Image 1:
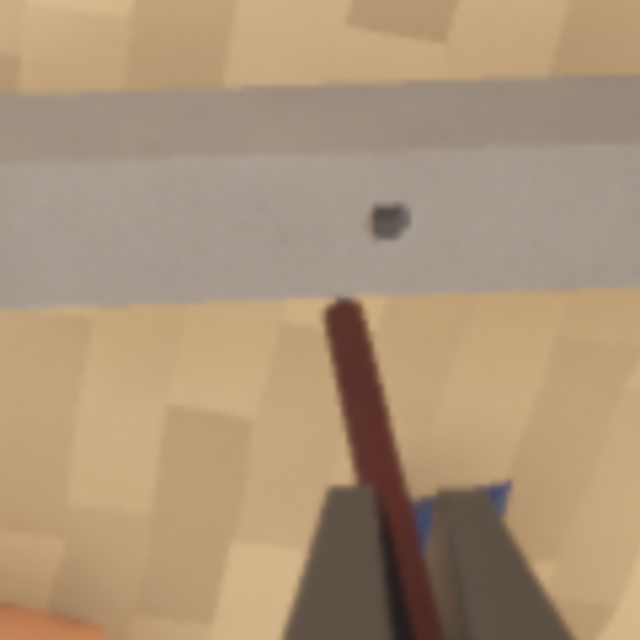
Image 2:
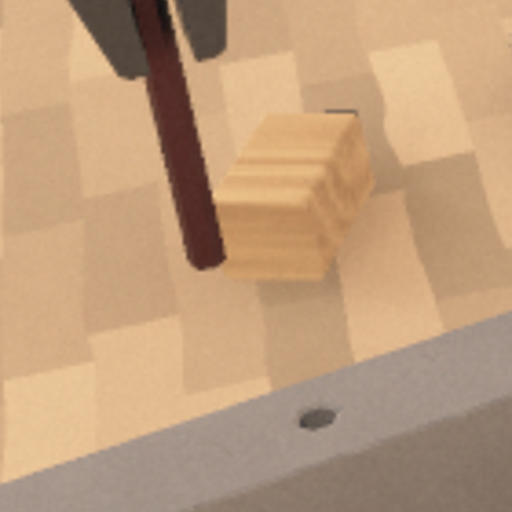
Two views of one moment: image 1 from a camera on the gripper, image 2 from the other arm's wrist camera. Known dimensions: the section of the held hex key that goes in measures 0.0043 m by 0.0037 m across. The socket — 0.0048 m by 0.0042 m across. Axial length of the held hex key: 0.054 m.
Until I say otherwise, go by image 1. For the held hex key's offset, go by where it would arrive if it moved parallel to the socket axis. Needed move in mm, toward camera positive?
-4.9 mm

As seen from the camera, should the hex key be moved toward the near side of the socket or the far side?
far

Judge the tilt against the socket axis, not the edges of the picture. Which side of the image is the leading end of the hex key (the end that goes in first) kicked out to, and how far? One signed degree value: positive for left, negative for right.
3°

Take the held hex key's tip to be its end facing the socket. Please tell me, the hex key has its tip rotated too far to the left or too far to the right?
Too far to the left.

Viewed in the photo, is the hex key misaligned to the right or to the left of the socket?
Left
